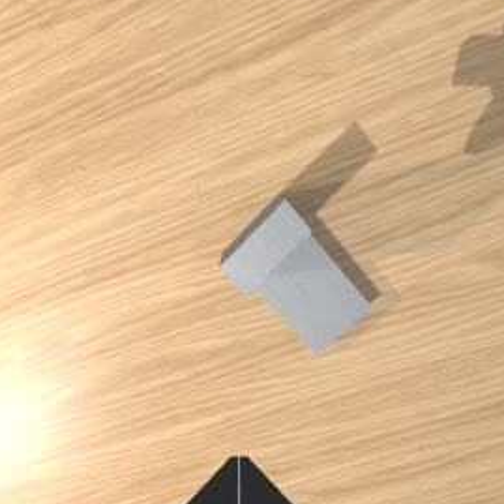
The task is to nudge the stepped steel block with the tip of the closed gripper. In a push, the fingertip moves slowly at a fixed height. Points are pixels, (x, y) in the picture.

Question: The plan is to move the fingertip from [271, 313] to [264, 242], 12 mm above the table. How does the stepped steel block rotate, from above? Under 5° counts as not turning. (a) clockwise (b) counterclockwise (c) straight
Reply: a

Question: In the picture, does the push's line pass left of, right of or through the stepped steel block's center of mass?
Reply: Left of it

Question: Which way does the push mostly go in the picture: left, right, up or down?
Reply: up
